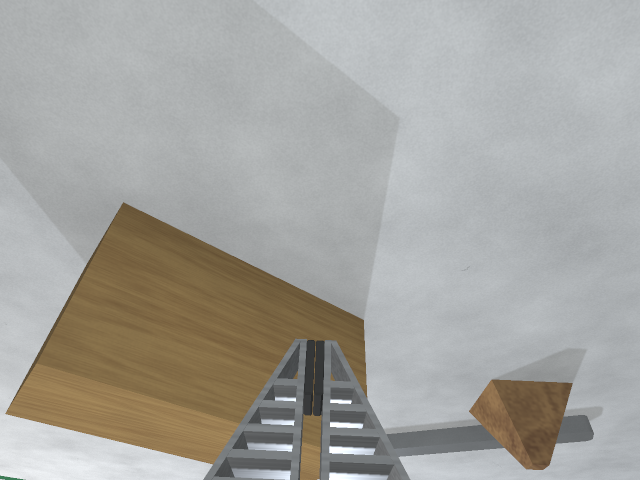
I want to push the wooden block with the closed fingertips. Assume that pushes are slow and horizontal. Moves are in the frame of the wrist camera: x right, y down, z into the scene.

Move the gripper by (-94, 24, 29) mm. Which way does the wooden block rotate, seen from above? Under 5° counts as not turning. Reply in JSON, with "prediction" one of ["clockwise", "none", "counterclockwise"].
{"prediction": "counterclockwise"}

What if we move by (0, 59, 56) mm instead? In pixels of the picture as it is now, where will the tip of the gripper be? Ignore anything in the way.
(316, 459)

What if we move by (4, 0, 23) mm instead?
(329, 334)

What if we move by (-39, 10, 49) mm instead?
(219, 345)

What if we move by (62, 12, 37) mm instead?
(483, 358)

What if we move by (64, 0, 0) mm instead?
(543, 352)
